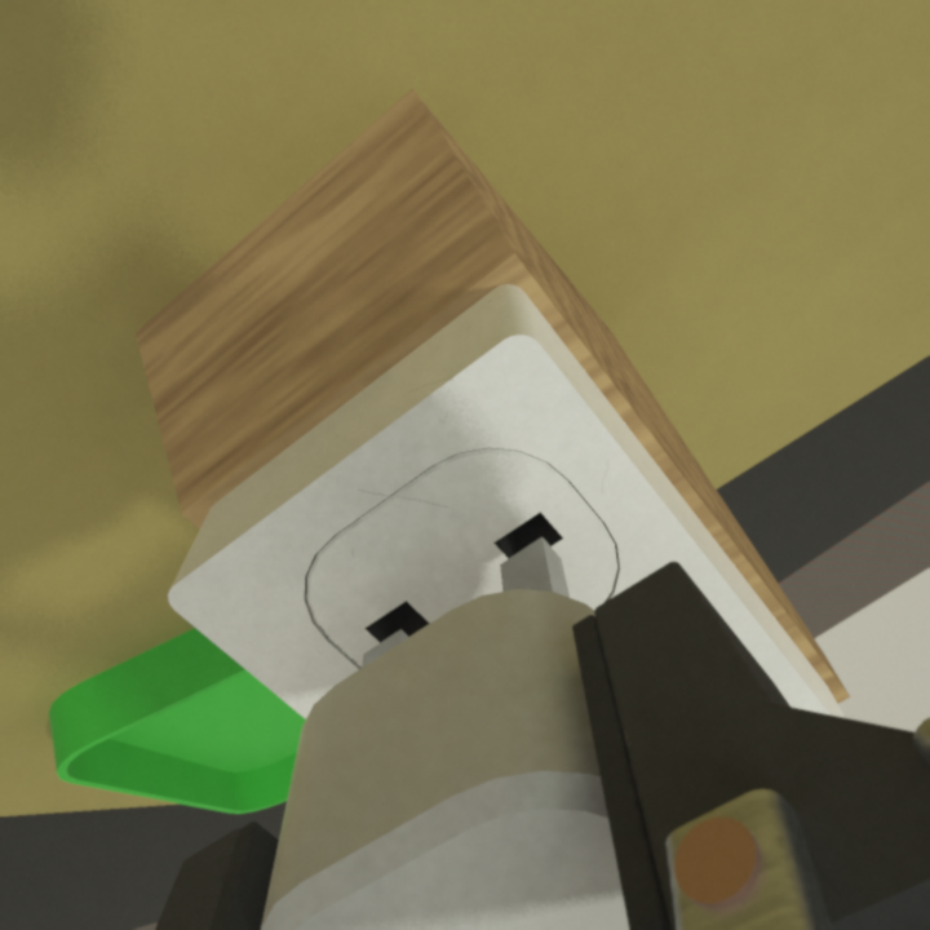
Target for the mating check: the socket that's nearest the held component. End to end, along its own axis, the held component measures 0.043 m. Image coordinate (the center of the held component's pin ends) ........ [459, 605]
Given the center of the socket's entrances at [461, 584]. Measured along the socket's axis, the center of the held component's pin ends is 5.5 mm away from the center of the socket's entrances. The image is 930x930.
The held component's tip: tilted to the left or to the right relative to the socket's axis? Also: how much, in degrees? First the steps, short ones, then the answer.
Tip at [459, 605]
30 mm back along its center line: [464, 803]
If it were straight, that would be at [463, 803]
The difference has a component of 1.3 px to the right
At about 10.73 px/mm, that's 1.3 / 10.73 = 0.1 mm
Its rear end leans asin(0.1 / 30) = 0° that way
Answer: 0°
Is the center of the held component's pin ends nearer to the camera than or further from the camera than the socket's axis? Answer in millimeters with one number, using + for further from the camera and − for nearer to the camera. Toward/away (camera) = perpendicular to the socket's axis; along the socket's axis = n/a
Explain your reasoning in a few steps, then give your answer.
Tip at [459, 605], socket at [461, 584]
Gap along the axis ≈ 5.5 mm
Pushed straight in, it lands at [458, 579]
Its miss has a component of 5.4 px nearer to the camera
Scale that way ≈ 6.22 px/mm
Offset = 5.4 / 6.22 = 0.9 mm
Answer: -0.9
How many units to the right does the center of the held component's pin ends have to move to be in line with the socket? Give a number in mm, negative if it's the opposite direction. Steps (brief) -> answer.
Tip at [459, 605], socket at [461, 584]
Gap along the axis ≈ 5.5 mm
Pushed straight in, it lands at [458, 579]
Its miss has a component of 2.3 px to the left
Scale that way ≈ 7.6 px/mm
Offset = 2.3 / 7.6 = 0.3 mm
Answer: 0.3
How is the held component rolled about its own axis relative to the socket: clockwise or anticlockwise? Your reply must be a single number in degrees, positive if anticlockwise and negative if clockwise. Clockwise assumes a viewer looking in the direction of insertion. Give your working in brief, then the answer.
Across its tip, its midline runs from [374, 660] to [551, 545]
Matched to the socket, that would run from [374, 660] to [551, 545]
So it's rolled about 0°
Answer: 0
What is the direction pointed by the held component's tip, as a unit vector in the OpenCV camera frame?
[-0.02, -0.46, 0.89]
